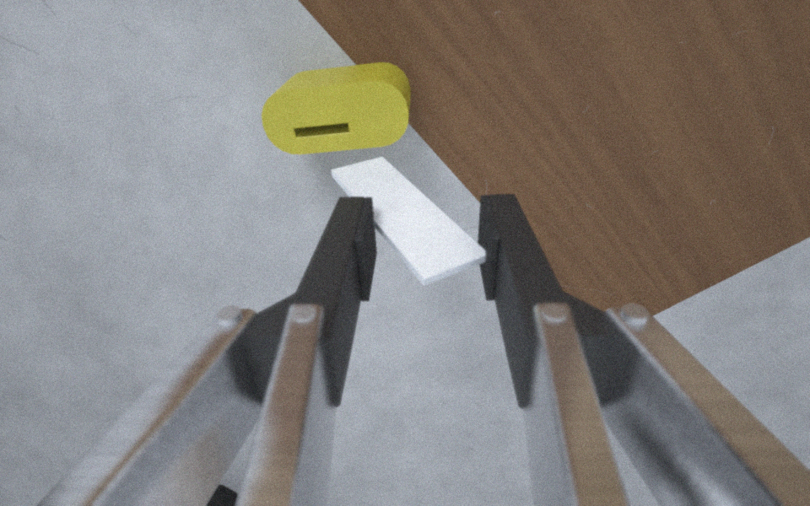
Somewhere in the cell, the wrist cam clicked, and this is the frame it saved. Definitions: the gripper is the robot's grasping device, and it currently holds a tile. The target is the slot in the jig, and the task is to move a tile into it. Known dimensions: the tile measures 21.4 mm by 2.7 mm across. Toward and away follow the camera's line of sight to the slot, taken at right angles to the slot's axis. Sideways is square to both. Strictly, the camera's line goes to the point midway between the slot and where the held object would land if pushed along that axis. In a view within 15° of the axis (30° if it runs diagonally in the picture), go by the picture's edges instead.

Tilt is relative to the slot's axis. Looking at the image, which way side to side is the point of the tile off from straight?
Left
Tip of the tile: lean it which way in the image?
Right
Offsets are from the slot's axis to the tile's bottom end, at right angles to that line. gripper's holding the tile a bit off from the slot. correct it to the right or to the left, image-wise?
to the left
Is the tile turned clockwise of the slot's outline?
Yes.
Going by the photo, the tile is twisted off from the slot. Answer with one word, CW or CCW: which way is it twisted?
CW
